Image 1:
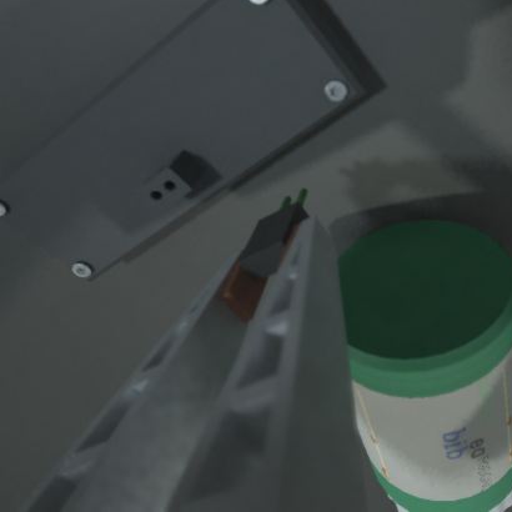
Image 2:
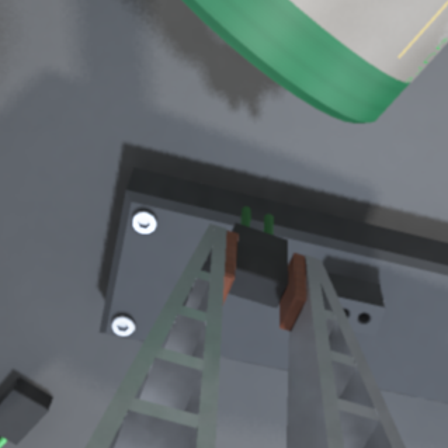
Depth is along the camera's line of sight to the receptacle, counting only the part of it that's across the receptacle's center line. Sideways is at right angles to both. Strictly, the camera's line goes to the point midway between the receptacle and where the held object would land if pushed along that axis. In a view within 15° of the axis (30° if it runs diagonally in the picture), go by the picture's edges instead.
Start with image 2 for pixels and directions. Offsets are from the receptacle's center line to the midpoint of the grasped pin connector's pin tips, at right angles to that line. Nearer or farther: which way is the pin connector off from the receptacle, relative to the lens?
Nearer

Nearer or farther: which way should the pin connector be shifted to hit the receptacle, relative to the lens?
Farther

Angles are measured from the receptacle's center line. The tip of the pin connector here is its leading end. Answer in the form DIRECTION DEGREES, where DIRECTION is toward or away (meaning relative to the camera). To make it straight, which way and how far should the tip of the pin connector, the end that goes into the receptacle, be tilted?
away 3

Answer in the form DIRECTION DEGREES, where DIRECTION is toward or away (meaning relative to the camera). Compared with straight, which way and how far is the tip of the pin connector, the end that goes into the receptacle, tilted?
toward 3

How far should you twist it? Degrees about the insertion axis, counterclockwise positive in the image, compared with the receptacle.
+6

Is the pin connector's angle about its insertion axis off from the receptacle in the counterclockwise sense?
No.

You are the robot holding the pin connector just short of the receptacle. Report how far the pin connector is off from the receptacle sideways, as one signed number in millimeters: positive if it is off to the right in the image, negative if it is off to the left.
-19.6 mm

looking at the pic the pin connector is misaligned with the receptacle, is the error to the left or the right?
to the left

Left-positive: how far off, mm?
19.6 mm
